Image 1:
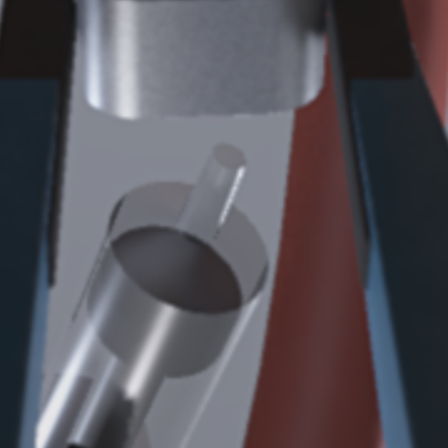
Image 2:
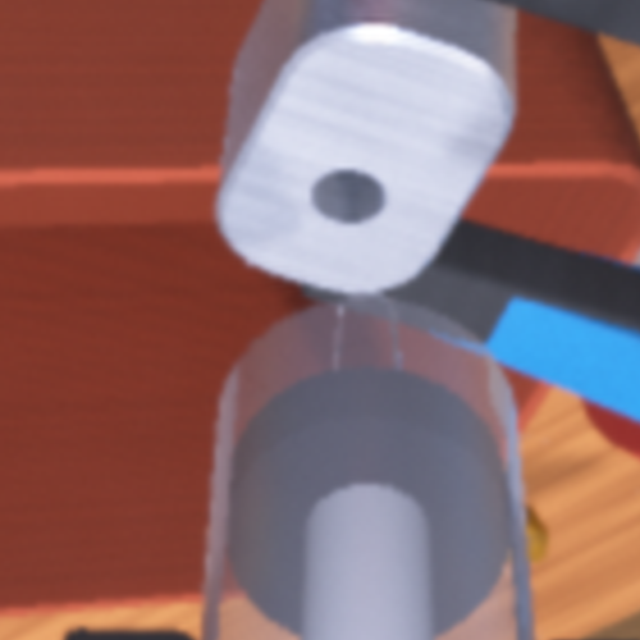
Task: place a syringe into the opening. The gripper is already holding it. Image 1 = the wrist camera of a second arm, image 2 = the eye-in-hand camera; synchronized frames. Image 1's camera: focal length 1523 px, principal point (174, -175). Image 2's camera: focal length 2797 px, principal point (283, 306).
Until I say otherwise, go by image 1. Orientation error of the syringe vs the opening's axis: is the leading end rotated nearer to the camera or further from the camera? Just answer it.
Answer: Nearer

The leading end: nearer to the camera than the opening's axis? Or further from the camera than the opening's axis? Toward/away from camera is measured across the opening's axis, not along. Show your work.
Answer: Image 1: leading end at (229, 156), opening at (225, 69)
Image 2: leading end at (366, 314), opening at (348, 196)
Let g be the gap along the axis, d the offset away from image 1's camera, and s the offset to the right in image 1
s ≈ 0.6 mm
In image 1 it looks 9.8 mm out along the axis: 0.78 g - 0.62 d = 9.8
In image 2 it looks 2.0 mm across the axis (right is positive): -0.98 d - 0.22 s = 2.0
Solving: g = 10.8 mm, d = -2.2 mm
Final answer: Nearer
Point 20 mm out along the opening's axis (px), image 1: (223, 203)
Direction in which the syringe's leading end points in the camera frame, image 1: [0.30, -0.81, -0.51]
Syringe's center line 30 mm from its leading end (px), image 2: (367, 553)
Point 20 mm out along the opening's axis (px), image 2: (331, 399)
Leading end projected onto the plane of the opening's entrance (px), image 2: (374, 208)
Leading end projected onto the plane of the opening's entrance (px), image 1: (230, 82)
